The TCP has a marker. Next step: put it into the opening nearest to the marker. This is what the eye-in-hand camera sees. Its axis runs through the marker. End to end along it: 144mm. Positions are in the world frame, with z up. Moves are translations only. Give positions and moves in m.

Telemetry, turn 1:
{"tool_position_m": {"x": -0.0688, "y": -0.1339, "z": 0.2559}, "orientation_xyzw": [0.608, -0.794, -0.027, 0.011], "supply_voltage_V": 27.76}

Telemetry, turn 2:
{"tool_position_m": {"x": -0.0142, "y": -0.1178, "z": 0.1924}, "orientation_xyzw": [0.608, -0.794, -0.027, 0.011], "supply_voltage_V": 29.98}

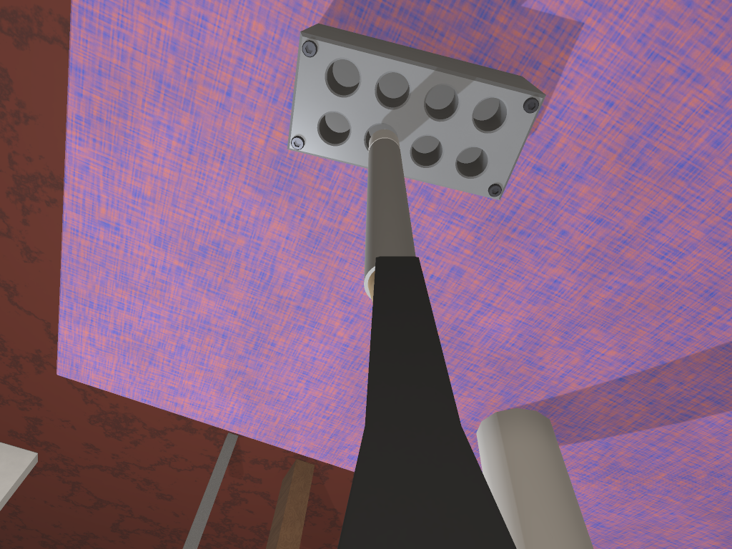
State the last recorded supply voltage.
29.98 V

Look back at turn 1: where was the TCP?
{"x": -0.0688, "y": -0.1339, "z": 0.2559}
